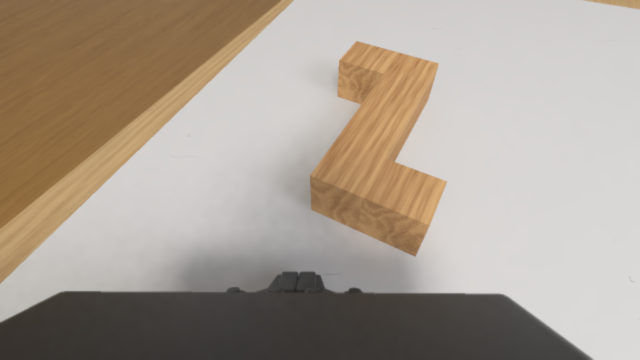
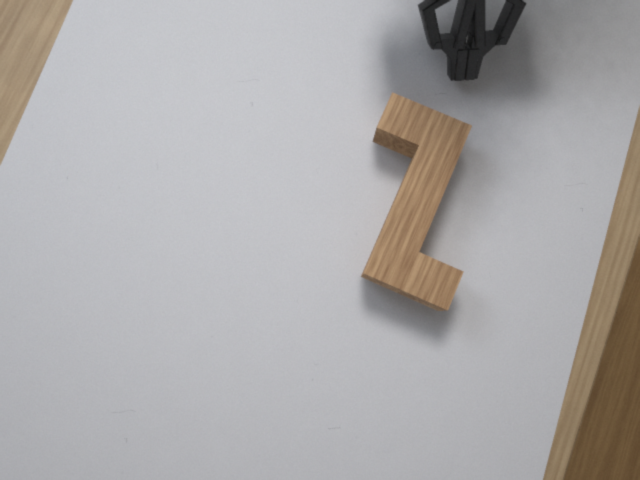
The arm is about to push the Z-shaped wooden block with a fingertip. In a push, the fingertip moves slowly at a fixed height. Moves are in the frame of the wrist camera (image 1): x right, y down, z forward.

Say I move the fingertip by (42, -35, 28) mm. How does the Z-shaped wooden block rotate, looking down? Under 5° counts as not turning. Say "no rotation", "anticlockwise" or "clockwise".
anticlockwise
